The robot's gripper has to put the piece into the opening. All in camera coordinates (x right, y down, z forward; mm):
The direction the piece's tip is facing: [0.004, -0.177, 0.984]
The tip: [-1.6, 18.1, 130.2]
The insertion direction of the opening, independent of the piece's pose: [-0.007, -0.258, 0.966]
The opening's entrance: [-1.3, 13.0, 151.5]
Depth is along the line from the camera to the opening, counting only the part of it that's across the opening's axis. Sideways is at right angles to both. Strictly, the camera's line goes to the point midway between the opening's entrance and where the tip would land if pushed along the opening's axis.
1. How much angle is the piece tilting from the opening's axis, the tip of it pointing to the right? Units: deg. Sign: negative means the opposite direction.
1
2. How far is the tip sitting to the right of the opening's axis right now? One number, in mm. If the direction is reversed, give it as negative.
-0.5
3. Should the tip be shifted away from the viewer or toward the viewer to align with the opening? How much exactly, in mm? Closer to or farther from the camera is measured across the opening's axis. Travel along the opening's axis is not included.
0.6 mm away
